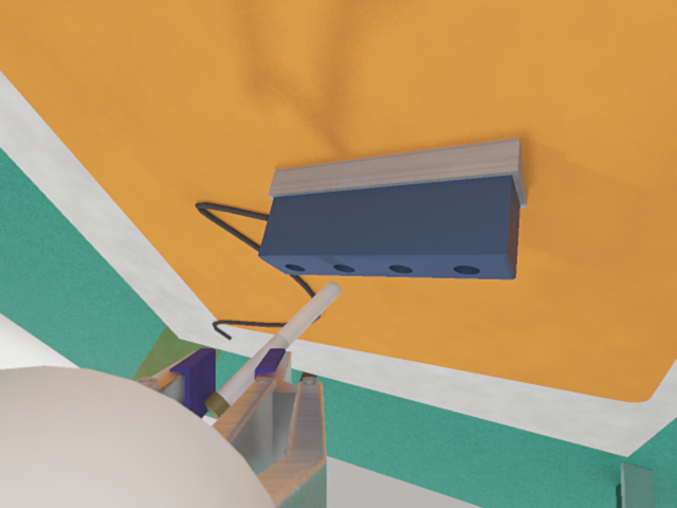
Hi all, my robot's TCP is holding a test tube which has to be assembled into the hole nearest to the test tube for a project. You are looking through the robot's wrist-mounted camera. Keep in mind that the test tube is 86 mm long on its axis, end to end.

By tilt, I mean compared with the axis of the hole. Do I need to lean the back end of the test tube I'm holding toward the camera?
No.

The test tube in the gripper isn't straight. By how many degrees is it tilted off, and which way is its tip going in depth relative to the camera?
20°, tip away from the camera

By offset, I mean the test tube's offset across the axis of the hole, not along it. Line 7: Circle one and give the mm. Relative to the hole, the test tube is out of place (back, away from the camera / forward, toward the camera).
Forward, toward the camera, 3 mm

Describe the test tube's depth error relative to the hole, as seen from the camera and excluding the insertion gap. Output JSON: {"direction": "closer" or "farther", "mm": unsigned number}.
{"direction": "closer", "mm": 3}

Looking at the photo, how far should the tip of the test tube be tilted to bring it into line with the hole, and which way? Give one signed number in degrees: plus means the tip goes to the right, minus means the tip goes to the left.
-28°

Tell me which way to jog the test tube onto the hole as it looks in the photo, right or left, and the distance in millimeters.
Right, 2 millimeters

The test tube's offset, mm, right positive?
-2 mm

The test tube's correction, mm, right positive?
2 mm
